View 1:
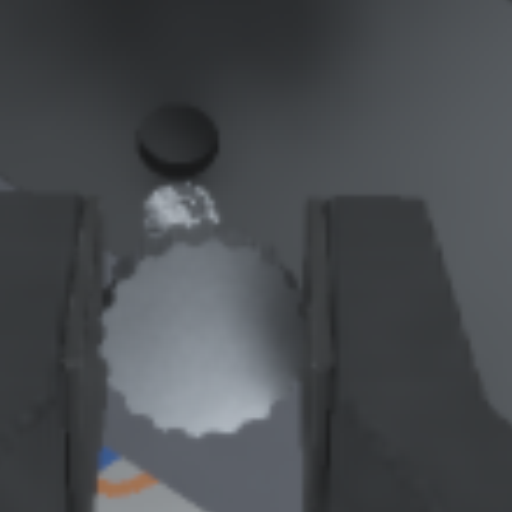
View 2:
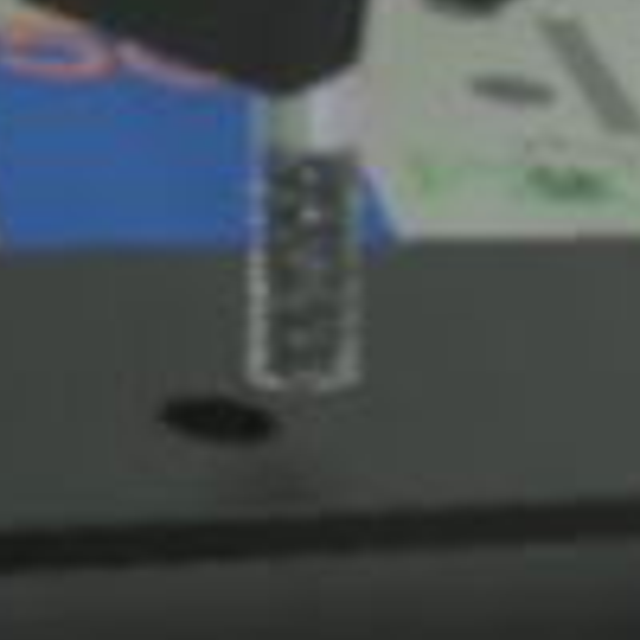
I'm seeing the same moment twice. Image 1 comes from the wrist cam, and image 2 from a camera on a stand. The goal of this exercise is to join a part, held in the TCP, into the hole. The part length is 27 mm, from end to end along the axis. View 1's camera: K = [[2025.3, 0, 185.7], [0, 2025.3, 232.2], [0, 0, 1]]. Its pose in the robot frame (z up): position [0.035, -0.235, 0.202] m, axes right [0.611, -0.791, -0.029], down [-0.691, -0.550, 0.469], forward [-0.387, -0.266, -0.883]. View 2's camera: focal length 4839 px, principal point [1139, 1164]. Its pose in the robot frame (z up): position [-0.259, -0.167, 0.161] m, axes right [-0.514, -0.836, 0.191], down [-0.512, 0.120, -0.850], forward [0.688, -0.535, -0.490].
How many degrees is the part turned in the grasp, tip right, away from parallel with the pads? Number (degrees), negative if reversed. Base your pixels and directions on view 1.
-5
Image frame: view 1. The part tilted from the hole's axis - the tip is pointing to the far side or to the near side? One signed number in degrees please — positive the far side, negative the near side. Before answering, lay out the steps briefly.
Tip at [179, 216]
20 mm back along its center line: [197, 305]
If it were straight, that would be at [170, 345]
The difference has a component of 39.5 px to the near side
At about 12.08 px/mm, that's 39.5 / 12.08 = 3.3 mm
Its rear end leans asin(3.3 / 20) = 9° that way, so its tip points to the far side
So: 9
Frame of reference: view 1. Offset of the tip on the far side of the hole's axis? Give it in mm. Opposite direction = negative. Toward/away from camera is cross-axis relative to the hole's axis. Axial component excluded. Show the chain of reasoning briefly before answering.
View 1: tip at [179, 216], hole at [178, 142]
View 2: tip at [303, 379], hole at [218, 419]
Let g be the gap along the axis, d the offset away from view 1's camera, and s the offset to the right in view 1
s ≈ 0.5 mm
In view 1 it looks 6.0 mm out along the axis: 0.43 g + 0.9 d = 6.0
In view 2 it looks 2.8 mm out along the axis: 0.92 g - 0.2 d + 0.33 s = 2.8
Solving: g = 3.9 mm, d = 4.8 mm
So: 4.8
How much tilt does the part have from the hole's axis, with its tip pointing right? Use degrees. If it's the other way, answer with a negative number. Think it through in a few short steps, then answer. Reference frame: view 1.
Tip at [179, 216]
20 mm back along its center line: [197, 305]
If it were straight, that would be at [170, 345]
The difference has a component of 23.8 px right
At about 14.02 px/mm, that's 23.8 / 14.02 = 1.7 mm
Its rear end leans asin(1.7 / 20) = 5° that way, so its tip points left
So: -5
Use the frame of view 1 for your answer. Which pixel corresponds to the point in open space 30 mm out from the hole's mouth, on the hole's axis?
[163, 331]
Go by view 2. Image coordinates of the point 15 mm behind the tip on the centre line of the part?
[307, 107]
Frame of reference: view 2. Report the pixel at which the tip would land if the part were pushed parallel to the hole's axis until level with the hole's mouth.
[295, 444]
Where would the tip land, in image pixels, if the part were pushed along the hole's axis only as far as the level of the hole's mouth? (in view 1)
[180, 194]
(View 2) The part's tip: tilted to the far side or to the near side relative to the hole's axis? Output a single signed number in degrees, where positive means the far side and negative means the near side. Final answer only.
-9
